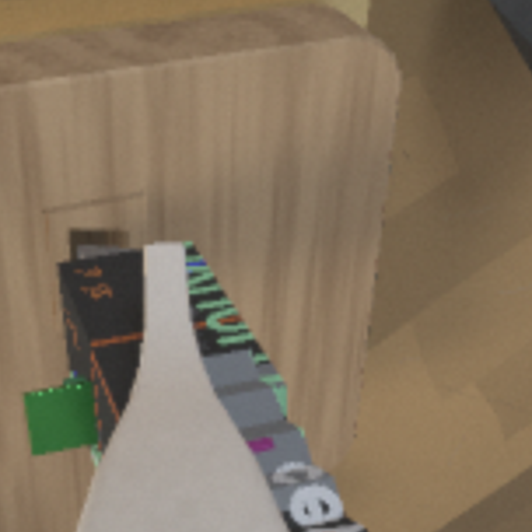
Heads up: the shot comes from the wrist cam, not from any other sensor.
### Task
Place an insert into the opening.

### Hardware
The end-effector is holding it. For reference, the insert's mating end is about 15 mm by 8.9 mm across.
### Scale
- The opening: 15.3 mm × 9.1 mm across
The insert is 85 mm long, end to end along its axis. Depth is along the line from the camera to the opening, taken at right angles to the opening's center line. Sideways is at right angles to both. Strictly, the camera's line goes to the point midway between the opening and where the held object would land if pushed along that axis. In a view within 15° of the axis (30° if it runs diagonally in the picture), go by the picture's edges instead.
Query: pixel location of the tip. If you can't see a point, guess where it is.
[110, 282]
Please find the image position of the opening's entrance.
[101, 266]
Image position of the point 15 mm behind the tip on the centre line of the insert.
[134, 330]
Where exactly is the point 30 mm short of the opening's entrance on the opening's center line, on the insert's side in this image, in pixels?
[170, 380]
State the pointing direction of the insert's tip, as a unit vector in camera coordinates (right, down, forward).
[-0.32, -0.50, 0.80]
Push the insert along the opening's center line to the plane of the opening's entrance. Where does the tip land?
[101, 266]
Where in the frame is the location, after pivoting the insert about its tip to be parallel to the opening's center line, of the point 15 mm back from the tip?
[144, 338]
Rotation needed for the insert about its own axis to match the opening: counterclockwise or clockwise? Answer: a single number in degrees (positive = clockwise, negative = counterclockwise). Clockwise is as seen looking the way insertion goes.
1
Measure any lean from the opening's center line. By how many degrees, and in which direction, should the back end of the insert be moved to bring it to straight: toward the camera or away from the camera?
7°, away from the camera
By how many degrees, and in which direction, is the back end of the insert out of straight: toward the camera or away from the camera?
7°, toward the camera
